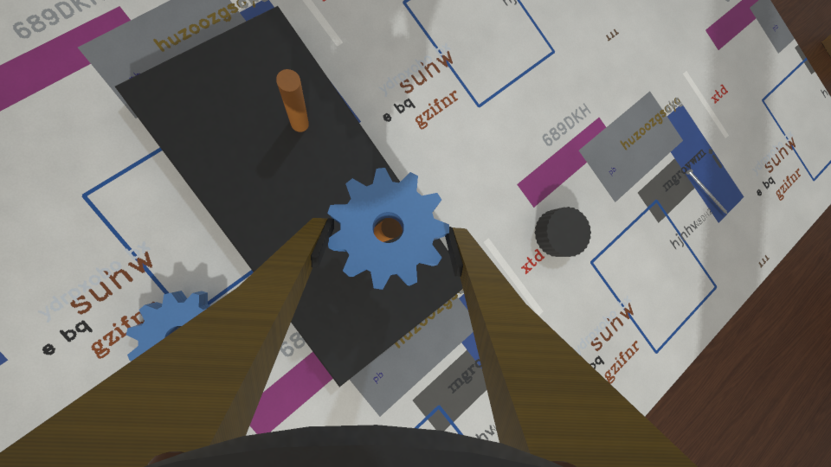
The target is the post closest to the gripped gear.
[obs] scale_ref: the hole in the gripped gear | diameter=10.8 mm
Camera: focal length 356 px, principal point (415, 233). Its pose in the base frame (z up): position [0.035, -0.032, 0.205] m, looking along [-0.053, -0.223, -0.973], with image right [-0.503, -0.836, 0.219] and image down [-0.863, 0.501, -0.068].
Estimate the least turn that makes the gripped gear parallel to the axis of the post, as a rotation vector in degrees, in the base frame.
[5, -7, 0]

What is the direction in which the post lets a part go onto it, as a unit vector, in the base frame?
[0.00, 0.00, -1.00]

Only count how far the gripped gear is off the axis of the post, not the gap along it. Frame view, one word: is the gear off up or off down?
down

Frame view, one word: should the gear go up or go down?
up

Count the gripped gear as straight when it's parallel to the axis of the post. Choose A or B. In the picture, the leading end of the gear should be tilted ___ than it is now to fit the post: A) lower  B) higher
B

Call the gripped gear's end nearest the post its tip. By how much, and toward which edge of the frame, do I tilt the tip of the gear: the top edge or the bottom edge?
3° toward the top edge

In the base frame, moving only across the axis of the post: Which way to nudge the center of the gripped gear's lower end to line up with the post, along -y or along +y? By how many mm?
3.7 mm -y
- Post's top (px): (392, 227)
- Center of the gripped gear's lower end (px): (388, 231)
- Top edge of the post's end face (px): (392, 216)
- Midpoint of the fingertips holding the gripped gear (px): (390, 227)
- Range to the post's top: 14.3 cm
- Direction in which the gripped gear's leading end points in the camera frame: [-0.08, 0.12, 0.99]
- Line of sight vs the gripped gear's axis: 7°

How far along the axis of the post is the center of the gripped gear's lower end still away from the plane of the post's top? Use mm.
Can't tell exactly when looking along the axis: probably 0 to 11 mm. A look from the side would help.
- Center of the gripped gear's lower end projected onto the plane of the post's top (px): (385, 233)
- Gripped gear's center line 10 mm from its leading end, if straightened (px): (392, 229)
